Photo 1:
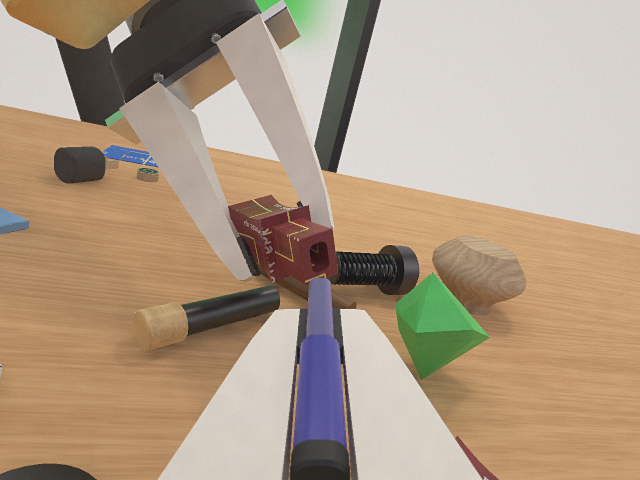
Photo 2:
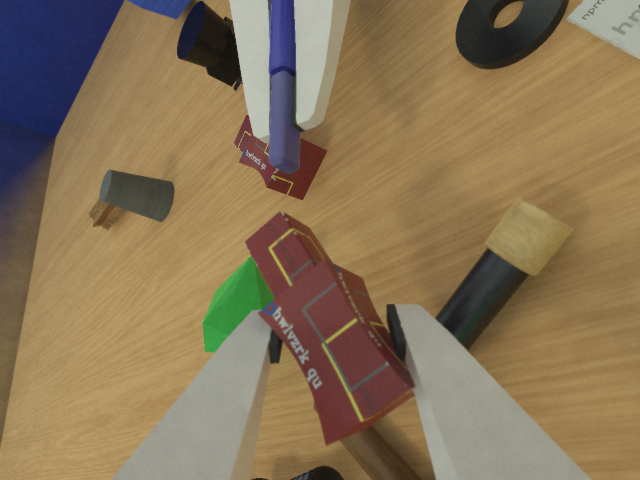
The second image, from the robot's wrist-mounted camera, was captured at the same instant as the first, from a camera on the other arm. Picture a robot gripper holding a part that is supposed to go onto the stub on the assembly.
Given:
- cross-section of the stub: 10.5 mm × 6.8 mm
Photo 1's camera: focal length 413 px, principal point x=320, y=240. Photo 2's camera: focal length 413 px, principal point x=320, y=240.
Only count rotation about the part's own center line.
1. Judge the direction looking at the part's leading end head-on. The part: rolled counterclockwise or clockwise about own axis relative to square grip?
clockwise
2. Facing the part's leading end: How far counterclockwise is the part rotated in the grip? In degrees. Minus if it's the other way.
-26
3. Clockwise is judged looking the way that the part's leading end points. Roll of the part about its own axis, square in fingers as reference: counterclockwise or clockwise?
counterclockwise
